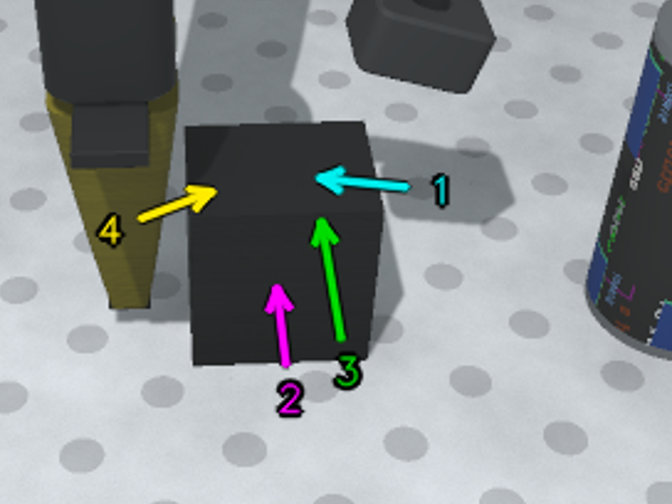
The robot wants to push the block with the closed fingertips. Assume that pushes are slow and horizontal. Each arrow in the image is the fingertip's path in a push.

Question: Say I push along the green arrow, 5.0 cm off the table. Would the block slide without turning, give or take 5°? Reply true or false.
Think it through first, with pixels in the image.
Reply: The push goes from [341, 338] to [321, 222].
In the image, it goes mostly up.
The center of mass is at [277, 244]. Projected to the push's height, it's at [278, 215].
The push's line passes right of the center of mass.
Pushing up, right of the center of mass, turns it counterclockwise.
Answer: false
